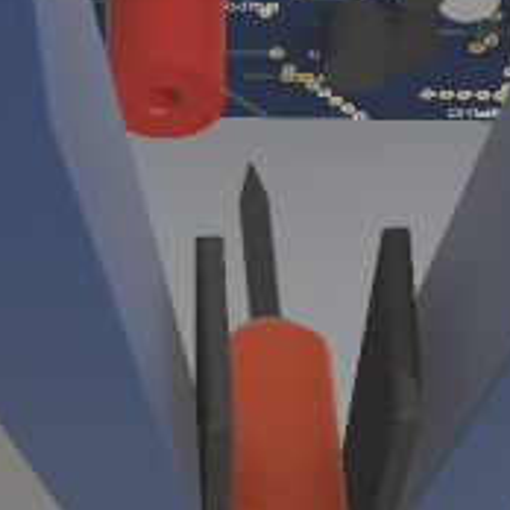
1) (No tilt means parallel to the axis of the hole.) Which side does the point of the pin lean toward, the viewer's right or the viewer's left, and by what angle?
The viewer's left, 5°

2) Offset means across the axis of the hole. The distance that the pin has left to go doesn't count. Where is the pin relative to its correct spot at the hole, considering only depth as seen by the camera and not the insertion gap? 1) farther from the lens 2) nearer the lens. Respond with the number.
2

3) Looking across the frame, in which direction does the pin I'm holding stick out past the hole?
To the right.

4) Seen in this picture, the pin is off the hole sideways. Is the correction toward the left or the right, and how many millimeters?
Toward the left, 6.8 mm

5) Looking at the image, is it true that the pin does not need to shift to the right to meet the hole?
Yes
